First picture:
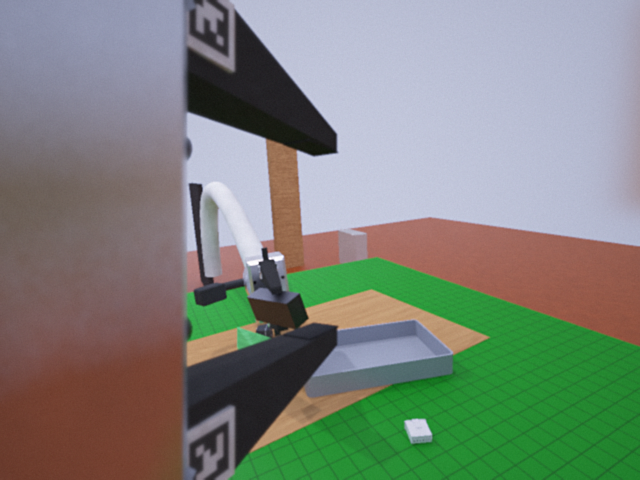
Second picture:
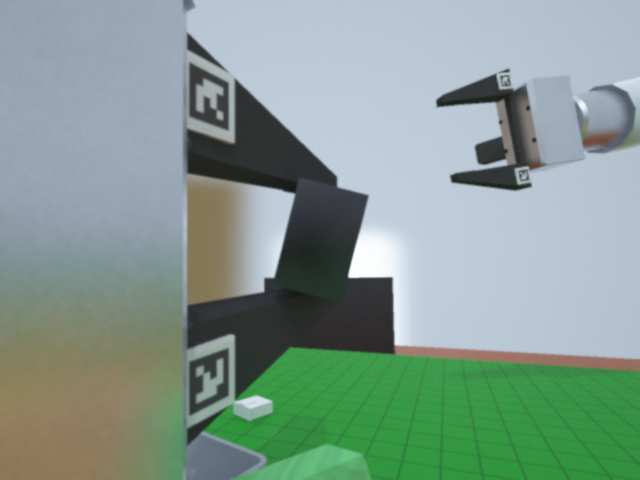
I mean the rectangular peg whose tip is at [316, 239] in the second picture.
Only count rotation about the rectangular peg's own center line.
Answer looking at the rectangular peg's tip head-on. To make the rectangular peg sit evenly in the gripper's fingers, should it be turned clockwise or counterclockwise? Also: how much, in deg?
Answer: Clockwise, 14 deg
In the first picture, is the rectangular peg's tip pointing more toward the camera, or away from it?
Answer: Toward
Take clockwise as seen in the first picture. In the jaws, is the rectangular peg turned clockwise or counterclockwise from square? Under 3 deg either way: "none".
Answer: Counterclockwise
